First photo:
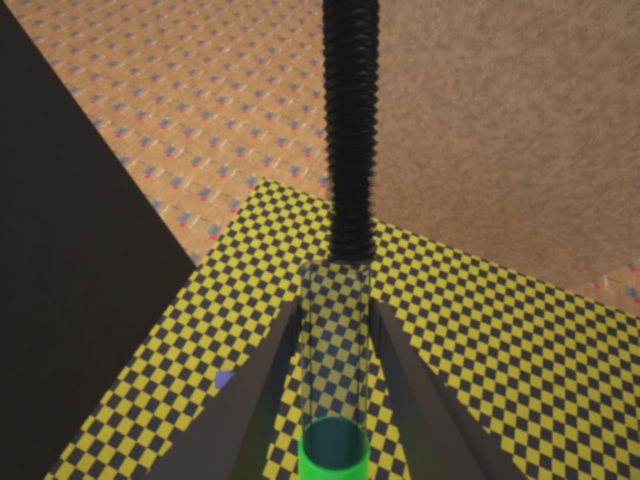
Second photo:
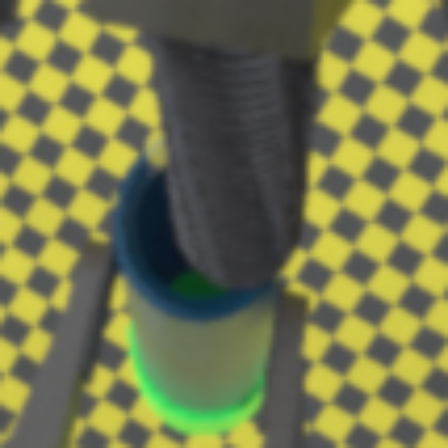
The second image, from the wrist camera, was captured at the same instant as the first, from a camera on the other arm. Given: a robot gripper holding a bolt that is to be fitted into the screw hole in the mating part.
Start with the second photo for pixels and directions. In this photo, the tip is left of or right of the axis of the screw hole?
right
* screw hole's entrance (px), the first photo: (335, 265)
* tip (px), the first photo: (351, 260)
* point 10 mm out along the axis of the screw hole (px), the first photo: (335, 240)
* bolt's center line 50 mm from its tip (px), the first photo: (350, 125)
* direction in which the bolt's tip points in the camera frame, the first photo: [0.02, 0.99, 0.16]
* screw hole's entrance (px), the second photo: (200, 219)
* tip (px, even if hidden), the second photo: (240, 218)
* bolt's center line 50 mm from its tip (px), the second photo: (236, 102)
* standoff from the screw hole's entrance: 2.0 mm
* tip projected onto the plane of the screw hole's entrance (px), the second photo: (239, 222)
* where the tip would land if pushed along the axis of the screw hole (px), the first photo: (351, 265)
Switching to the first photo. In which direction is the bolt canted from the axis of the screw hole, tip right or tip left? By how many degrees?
right, 1°
